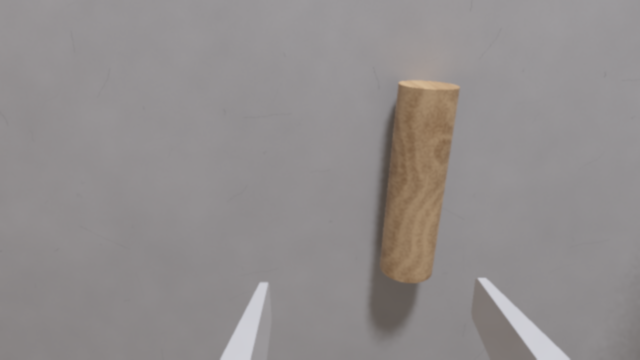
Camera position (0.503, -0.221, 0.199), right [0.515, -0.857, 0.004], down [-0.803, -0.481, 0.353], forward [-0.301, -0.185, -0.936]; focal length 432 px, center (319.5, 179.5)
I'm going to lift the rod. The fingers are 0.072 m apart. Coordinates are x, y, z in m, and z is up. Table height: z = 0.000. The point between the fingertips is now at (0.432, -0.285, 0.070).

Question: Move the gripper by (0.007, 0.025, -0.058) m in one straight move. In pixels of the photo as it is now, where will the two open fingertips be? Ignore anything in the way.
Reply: (244, 189) and (398, 185)

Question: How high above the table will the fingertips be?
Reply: 0.012 m

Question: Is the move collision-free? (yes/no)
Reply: no
